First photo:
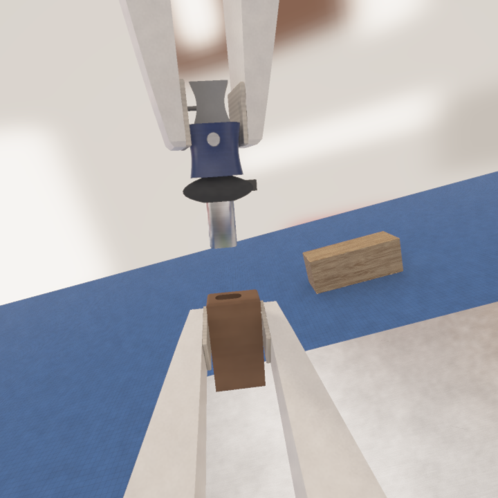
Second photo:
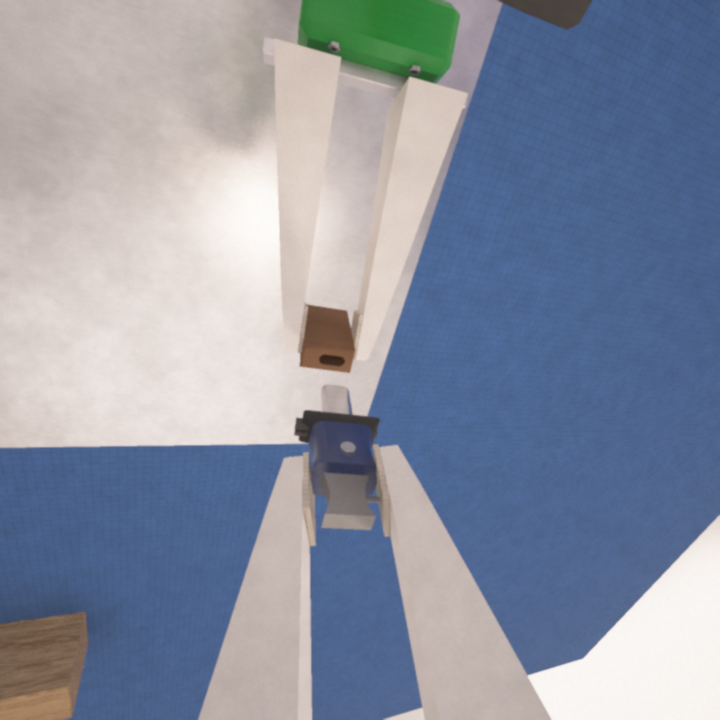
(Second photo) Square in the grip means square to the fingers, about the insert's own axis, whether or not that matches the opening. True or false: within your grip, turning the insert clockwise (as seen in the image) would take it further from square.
True
